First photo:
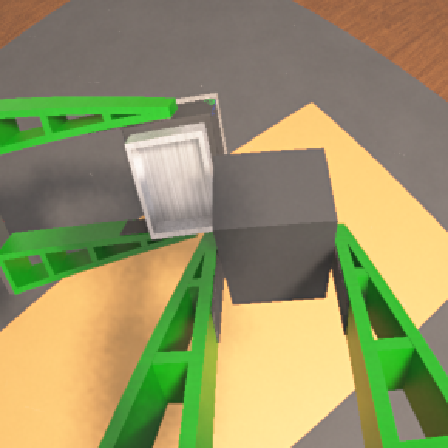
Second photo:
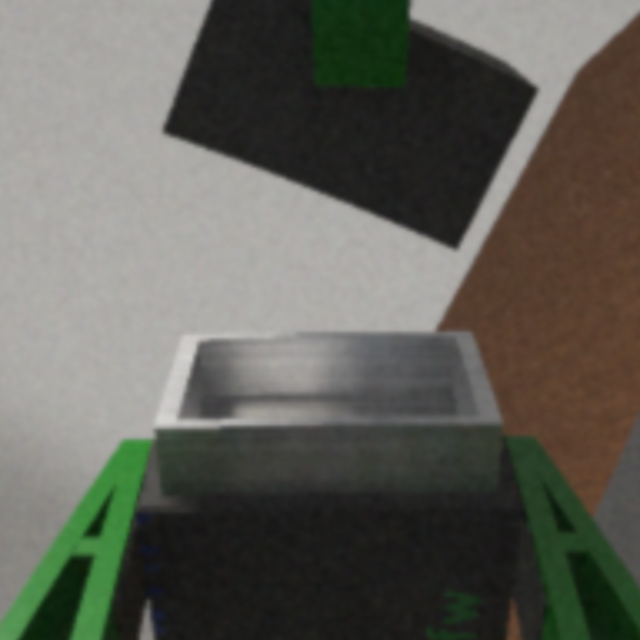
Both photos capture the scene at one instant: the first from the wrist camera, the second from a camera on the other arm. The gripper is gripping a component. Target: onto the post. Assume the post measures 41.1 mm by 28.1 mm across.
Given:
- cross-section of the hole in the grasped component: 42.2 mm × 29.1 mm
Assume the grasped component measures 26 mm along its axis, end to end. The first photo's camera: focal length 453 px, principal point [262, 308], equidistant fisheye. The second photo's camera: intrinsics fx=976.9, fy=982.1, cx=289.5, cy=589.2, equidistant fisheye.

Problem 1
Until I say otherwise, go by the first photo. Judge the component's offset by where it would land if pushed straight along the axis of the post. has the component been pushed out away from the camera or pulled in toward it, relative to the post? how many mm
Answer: pulled in toward the camera, 10.2 mm
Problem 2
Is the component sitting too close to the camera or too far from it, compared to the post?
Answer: Too close
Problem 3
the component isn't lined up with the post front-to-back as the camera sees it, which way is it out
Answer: forward, toward the camera
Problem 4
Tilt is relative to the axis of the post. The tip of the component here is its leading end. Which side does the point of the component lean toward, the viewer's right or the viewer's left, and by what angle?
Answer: The viewer's left, 5°
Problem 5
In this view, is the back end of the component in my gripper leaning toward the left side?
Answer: No
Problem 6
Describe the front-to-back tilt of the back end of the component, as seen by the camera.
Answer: Leaning away from the camera
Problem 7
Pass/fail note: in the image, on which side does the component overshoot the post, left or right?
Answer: Right
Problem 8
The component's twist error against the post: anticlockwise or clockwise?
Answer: The twist error is clockwise.
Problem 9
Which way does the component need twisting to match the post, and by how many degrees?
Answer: Counterclockwise, 2°
